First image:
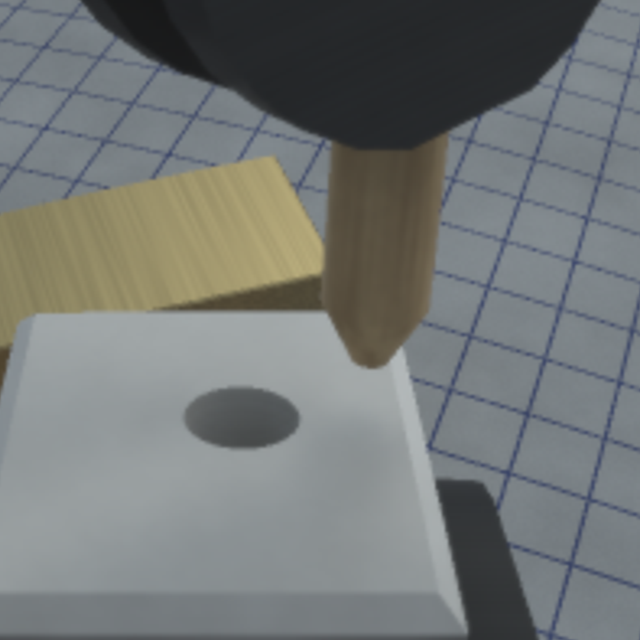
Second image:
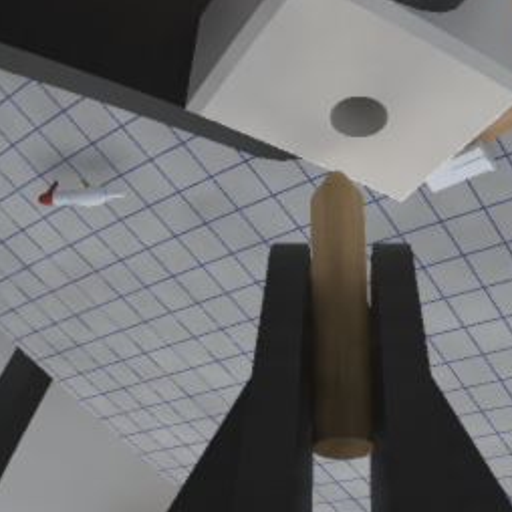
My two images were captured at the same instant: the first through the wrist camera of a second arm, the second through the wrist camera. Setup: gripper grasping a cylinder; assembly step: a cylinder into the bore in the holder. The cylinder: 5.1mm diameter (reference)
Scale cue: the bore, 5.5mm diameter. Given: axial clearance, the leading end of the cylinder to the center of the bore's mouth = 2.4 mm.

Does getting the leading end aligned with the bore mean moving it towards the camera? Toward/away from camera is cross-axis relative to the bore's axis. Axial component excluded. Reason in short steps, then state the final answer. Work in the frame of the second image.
The second image: leading end at (336, 176), bore at (358, 117)
The first image: leading end at (369, 359), bore at (241, 416)
Let g be the gap along the axis, d the offset away from the second image's camera, and s the offset to the right in the second image
s ≈ -2.3 mm
In the second image it looks 5.8 mm out along the axis: 0.7 g + 0.72 d + 0.01 s = 5.8
In the first image it looks 6.0 mm across the axis (right is positive): 0.8 d - 0.6 s = 6.0
Solving: g = 2.4 mm, d = 5.8 mm
Answer: yes
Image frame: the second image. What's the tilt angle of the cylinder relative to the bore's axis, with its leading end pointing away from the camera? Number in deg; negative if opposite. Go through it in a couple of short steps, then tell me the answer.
If it were straight, the cylinder would be seen about 48° from end-on
It's seen about 50° from end-on
Its back end leans 50 - 48 = 2° away from the camera, so its leading end points towards the camera
Answer: -2
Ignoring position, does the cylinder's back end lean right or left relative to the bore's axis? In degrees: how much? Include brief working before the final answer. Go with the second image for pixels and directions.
Leading end at (336, 176)
20 mm back along its center line: (341, 356)
If it were straight, that would be at (338, 352)
The difference has a component of 2.8 px right
At about 11.7 px/mm, that's 2.8 / 11.7 = 0.2 mm
Its back end leans asin(0.2 / 20) = 1° that way, so its leading end points left
Answer: right, 1 deg
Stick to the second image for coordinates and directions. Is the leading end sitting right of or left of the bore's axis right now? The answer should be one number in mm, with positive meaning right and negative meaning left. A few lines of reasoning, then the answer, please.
Leading end at (336, 176), bore at (358, 117)
Gap along the axis ≈ 2.4 mm
Pushed straight in, it lands at (336, 159)
Its miss has a component of 23.4 px left
Scale that way ≈ 10.27 px/mm
Offset = 23.4 / 10.27 = 2.3 mm
Answer: -2.3
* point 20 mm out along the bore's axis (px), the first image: (248, 1)
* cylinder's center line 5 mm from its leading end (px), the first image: (378, 263)
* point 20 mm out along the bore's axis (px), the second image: (364, 291)
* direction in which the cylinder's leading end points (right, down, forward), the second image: [-0.02, -0.89, 0.45]
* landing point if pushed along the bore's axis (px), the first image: (366, 401)
